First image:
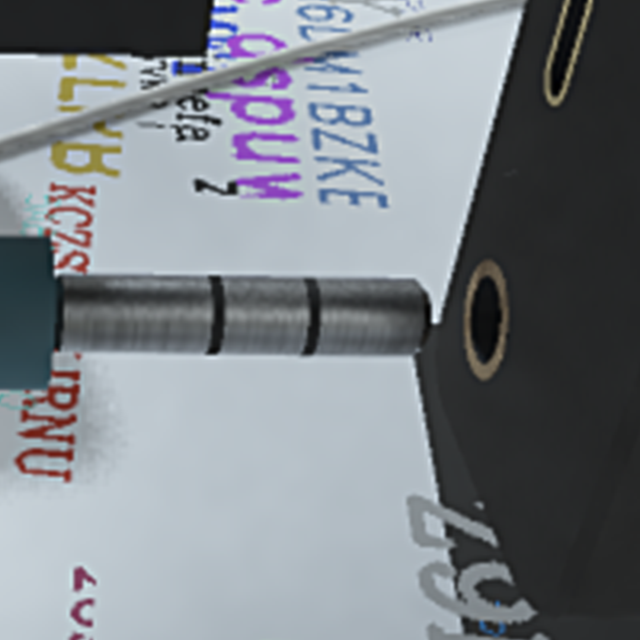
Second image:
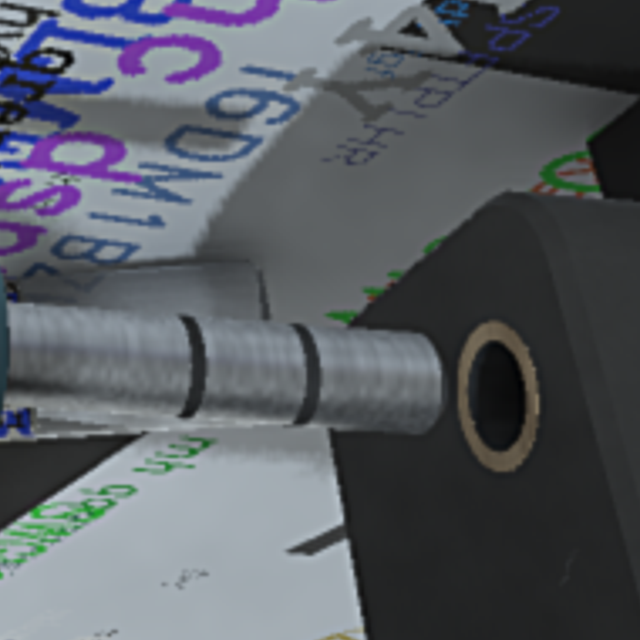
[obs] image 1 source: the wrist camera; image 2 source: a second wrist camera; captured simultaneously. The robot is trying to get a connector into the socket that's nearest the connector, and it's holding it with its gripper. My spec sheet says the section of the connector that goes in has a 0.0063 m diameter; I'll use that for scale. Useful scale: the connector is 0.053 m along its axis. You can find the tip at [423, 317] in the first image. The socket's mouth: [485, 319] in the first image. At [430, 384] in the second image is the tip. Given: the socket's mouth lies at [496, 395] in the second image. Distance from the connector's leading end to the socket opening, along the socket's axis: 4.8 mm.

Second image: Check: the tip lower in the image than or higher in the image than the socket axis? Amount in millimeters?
higher, 0.4 mm
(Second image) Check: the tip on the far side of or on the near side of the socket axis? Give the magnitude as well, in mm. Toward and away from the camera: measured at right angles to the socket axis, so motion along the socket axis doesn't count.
near side, 0.4 mm
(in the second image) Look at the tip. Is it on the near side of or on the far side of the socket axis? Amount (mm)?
near side, 0.4 mm
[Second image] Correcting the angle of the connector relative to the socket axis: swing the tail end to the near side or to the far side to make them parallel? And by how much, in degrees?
0 deg
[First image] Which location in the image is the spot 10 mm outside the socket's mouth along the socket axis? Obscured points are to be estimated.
[360, 318]
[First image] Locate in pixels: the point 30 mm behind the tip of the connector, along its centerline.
[47, 313]
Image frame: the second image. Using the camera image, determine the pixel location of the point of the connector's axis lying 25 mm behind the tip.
[58, 357]
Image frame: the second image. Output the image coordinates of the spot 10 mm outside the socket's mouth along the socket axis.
[352, 385]
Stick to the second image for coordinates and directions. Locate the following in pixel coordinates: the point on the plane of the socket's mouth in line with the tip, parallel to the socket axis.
[499, 389]
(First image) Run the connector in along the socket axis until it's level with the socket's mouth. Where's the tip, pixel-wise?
[483, 318]
